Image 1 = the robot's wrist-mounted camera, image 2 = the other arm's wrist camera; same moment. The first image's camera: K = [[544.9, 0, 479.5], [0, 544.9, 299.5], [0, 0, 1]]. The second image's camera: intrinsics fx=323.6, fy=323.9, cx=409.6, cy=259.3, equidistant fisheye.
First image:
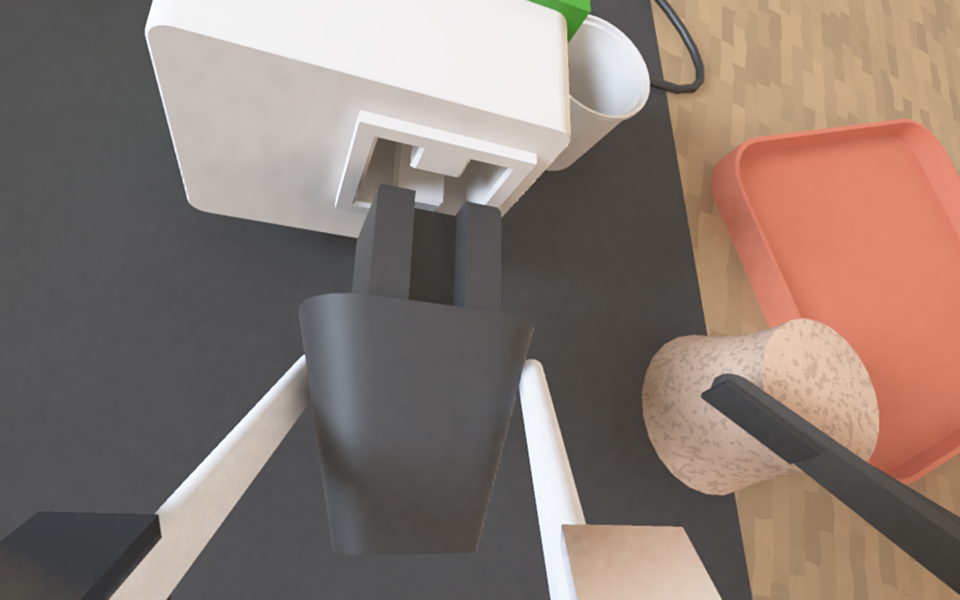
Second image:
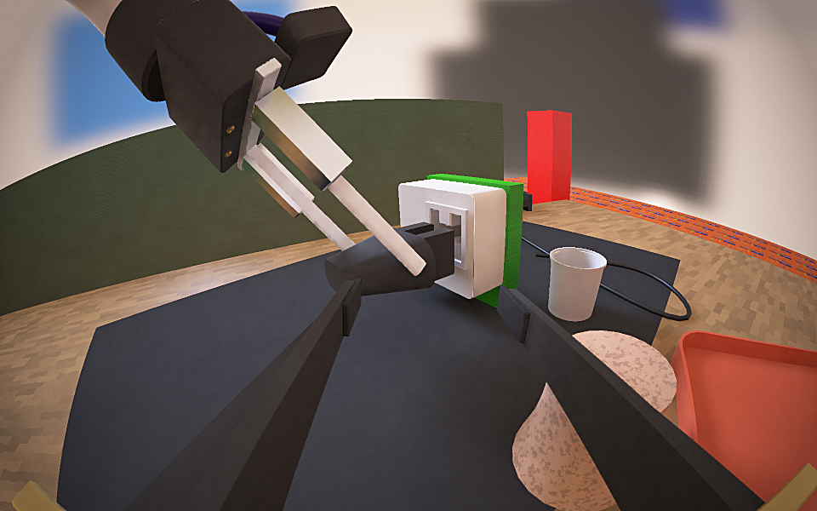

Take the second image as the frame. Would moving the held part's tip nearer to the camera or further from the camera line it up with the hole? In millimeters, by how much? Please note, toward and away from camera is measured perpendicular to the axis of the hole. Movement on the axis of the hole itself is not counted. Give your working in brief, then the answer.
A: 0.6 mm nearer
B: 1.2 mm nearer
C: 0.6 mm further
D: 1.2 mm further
The second image: tip at (440, 246), hole at (444, 234)
The first image: tip at (425, 221), hole at (427, 188)
Let g be the gap along the axis, d the offset away from the second image's camera, and s the offset downward in the second image
s ≈ 7.4 mm
In the second image it looks 5.2 mm out along the axis: 0.77 g + 0.63 d - 0.01 s = 5.2
In the first image it looks 0.0 mm across the axis (right is positive): -0.99 d + 0.16 s = 0.0
Solving: g = 5.9 mm, d = 1.2 mm
Answer: B

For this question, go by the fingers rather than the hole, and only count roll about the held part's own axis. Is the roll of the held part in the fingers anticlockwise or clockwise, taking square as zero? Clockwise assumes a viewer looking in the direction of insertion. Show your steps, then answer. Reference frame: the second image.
Across its tip, its midline runs from (439, 226) to (440, 266)
Square in the fingers, that would run from (434, 226) to (445, 266)
So it's rolled about 21° clockwise
Answer: clockwise
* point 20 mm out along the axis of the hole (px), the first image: (423, 259)
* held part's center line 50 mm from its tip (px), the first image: (414, 409)
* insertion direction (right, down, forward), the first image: [0.02, -0.95, 0.32]
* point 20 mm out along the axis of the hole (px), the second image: (422, 240)
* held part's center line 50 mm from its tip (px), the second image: (379, 264)
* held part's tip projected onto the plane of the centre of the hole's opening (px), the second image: (446, 244)
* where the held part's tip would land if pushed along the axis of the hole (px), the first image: (426, 202)

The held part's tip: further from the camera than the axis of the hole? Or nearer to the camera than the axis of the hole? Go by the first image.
further

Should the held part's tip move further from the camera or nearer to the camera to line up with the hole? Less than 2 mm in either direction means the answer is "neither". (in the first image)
nearer
